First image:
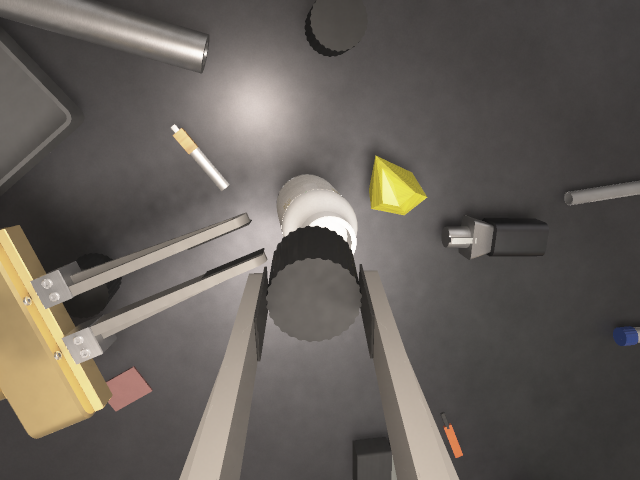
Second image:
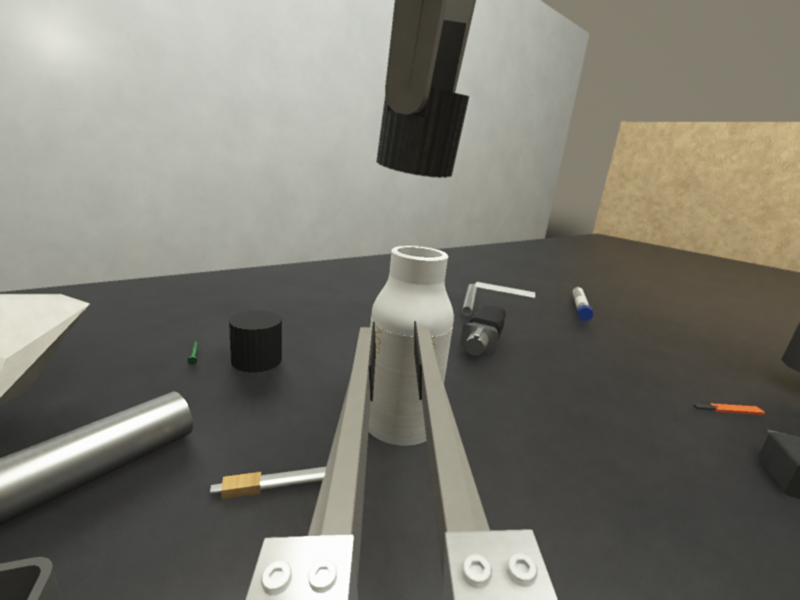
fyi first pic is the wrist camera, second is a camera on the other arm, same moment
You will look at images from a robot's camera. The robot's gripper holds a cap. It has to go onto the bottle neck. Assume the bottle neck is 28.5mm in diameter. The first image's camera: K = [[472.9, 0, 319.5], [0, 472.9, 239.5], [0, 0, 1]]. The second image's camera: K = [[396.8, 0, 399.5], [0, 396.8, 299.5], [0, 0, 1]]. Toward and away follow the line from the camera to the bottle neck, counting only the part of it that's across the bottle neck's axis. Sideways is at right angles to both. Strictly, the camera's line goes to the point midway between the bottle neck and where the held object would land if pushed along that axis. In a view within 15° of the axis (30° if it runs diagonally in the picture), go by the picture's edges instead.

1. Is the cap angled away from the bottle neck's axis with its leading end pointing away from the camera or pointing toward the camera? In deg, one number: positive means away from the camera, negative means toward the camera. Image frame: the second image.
8
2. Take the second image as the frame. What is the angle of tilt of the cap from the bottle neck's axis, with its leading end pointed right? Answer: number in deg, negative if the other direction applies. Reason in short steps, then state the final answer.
Leading end at (414, 168)
10 mm back along its center line: (418, 144)
If it were straight, that would be at (416, 144)
The difference has a component of 1.8 px right
At about 2.3 px/mm, that's 1.8 / 2.3 = 0.8 mm
Its back end leans asin(0.8 / 10) = 5° that way, so its leading end points left
So: -5
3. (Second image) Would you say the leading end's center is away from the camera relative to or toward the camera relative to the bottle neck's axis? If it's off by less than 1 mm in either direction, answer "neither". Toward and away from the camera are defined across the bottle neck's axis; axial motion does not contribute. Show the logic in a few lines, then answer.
The second image: leading end at (414, 168), bottle neck at (419, 252)
The first image: leading end at (313, 263), bottle neck at (329, 243)
Let g be the gap along the axis, d the offset away from the second image's camera, and s the offset to the right in the second image
s ≈ -7.0 mm
In the second image it looks 36.7 mm out along the axis: 0.98 g + 0.21 d = 36.7
In the first image it looks -9.9 mm across the axis (right is positive): 0.98 d - 0.19 s = -9.9
Solving: g = 39.9 mm, d = -11.5 mm
So: toward
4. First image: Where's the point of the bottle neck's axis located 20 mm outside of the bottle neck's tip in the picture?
(335, 255)
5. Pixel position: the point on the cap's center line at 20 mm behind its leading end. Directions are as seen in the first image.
(313, 286)
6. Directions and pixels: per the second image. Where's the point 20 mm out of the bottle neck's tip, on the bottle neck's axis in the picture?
(424, 212)
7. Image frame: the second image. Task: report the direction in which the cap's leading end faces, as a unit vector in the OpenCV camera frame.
[-0.16, 0.87, 0.46]
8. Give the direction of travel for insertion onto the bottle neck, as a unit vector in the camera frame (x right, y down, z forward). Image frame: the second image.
[-0.10, 0.94, 0.33]
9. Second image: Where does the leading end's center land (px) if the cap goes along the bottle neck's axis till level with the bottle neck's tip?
(405, 255)
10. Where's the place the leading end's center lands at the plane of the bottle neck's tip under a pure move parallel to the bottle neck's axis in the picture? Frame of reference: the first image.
(303, 238)
